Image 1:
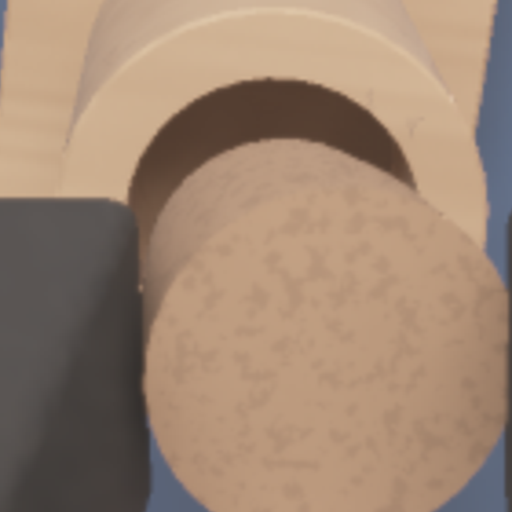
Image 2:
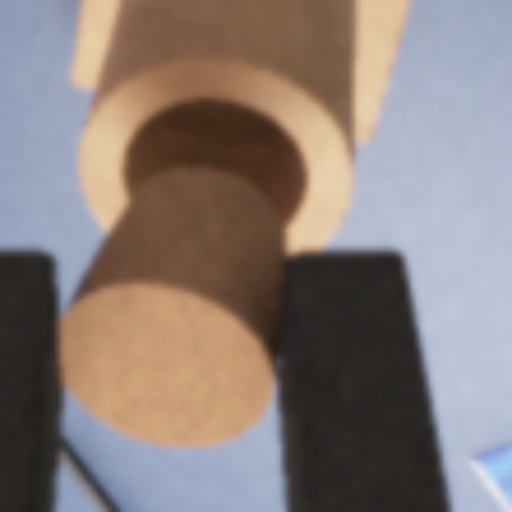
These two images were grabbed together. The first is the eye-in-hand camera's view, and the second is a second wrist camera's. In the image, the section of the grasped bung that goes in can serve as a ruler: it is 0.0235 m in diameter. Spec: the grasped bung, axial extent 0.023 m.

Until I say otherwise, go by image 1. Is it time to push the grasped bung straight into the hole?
No. Tilt the grasped bung's back end 6.6° left, pivoting on its leading end. Then guide it straight in.
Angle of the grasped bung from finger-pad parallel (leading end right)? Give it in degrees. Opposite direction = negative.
-12.9
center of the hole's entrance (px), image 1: [273, 222]
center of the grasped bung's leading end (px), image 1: [280, 270]
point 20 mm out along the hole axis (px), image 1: [285, 302]
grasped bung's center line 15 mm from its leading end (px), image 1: [314, 331]
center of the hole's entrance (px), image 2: [214, 177]
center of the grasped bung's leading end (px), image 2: [205, 235]
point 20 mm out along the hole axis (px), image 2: [199, 280]
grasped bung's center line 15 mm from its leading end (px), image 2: [178, 319]
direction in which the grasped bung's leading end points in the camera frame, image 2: [0.22, -0.54, 0.81]
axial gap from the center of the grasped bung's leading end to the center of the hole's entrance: 11.8 mm
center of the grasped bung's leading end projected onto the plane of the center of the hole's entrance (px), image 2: [214, 176]
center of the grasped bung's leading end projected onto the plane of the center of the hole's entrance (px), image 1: [274, 224]
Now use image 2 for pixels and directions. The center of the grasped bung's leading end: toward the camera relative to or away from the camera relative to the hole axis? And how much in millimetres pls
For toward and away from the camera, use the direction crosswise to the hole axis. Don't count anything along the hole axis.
0.2 mm toward
